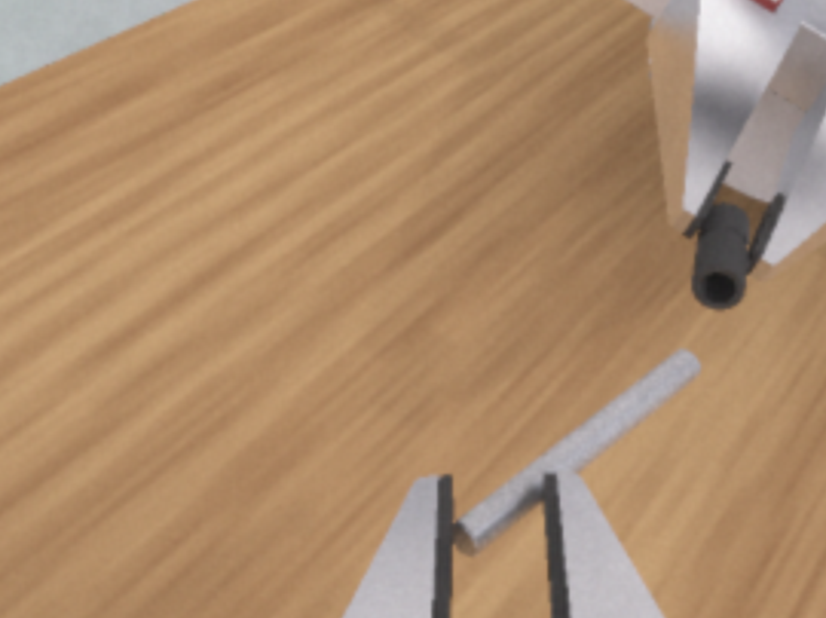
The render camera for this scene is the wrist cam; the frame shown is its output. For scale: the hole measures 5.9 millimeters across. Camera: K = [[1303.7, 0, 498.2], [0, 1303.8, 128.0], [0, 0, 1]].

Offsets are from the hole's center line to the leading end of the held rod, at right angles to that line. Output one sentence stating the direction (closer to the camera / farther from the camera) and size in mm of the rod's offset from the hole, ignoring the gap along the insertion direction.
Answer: The rod is 2 mm closer to the camera.

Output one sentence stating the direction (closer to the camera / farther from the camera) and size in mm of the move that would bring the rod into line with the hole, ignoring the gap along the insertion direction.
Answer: Move it 2 mm farther from the camera.

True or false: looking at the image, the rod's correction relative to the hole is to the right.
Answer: True

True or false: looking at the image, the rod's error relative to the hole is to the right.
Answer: False

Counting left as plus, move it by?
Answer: -3 mm

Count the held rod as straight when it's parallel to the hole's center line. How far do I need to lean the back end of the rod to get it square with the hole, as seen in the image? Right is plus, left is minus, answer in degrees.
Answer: 29.6°
